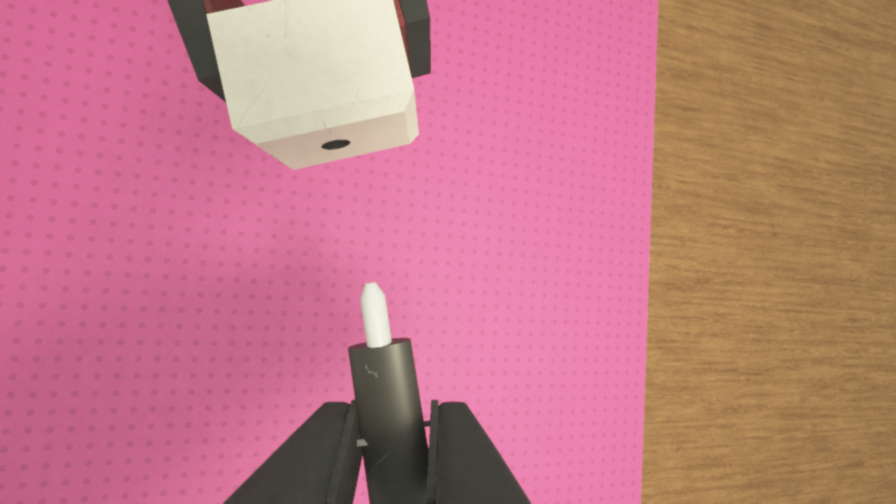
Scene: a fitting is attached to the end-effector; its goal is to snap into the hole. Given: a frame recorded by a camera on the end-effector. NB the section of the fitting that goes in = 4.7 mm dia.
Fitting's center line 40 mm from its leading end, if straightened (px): x=418, y=491
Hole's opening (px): x=336, y=144
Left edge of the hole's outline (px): x=321, y=147
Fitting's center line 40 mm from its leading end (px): x=399, y=481
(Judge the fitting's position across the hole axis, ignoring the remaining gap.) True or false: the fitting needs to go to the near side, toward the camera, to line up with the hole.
True
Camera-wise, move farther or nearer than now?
Nearer
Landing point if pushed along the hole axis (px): x=339, y=150
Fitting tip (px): x=370, y=282
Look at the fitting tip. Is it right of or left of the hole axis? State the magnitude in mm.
Right, 0.4 mm
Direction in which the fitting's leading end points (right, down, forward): [-0.13, -0.99, -0.09]
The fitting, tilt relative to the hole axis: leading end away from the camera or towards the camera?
Towards
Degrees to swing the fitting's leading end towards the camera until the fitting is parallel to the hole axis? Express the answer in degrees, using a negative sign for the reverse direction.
-7
